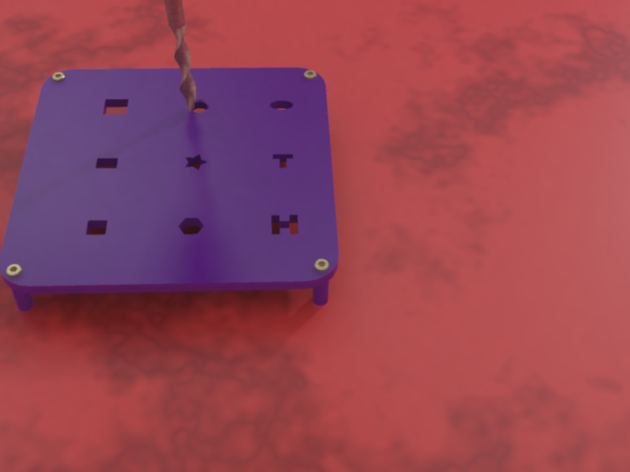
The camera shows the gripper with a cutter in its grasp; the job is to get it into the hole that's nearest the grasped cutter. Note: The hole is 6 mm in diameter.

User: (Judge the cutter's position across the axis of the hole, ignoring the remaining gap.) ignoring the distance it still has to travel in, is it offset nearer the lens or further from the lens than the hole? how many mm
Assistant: nearer the lens, 2.4 mm
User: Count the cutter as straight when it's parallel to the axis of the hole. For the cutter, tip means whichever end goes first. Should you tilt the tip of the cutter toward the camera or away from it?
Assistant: toward
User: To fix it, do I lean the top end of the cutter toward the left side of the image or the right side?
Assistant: Right side
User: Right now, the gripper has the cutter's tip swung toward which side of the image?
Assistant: Right
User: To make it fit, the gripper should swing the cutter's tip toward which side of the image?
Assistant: Left
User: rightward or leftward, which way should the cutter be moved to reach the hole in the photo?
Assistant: rightward
